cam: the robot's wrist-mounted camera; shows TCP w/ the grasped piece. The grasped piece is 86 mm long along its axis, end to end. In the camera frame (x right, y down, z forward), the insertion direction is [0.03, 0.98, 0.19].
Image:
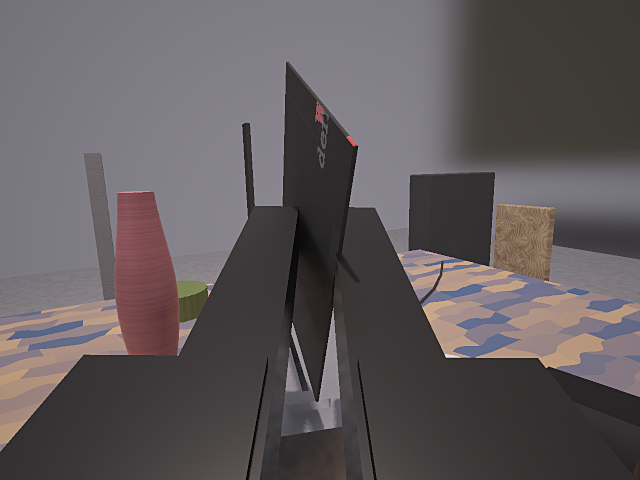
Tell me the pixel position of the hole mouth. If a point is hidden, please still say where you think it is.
(294, 352)

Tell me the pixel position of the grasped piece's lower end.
(296, 333)

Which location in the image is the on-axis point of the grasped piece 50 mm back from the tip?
(304, 223)

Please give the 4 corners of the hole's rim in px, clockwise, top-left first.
(283, 325), (288, 324), (309, 390), (302, 391)

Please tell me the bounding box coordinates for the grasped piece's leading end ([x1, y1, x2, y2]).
[281, 284, 317, 398]

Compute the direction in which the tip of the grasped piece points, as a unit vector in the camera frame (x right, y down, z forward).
[-0.08, 0.78, 0.62]

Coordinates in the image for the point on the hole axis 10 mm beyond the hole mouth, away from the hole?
(293, 328)

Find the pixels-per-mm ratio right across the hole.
2.5

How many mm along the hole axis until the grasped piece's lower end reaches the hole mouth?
13 mm

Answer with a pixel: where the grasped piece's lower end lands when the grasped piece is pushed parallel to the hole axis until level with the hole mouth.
(298, 366)

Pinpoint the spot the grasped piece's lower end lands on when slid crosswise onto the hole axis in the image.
(293, 321)

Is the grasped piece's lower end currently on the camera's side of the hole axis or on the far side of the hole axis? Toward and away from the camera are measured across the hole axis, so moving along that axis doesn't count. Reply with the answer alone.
Camera's side

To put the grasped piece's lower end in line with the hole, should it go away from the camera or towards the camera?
Away

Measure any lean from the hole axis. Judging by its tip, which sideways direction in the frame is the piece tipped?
Left

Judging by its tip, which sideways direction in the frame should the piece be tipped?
Right

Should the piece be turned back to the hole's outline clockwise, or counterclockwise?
clockwise

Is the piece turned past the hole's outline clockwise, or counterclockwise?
counterclockwise

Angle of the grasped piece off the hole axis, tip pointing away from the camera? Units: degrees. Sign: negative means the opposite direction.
+28

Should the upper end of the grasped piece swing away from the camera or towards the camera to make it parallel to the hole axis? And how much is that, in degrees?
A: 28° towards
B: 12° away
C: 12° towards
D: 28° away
D

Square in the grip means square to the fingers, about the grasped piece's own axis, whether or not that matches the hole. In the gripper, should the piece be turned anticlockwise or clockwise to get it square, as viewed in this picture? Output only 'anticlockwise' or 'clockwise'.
clockwise
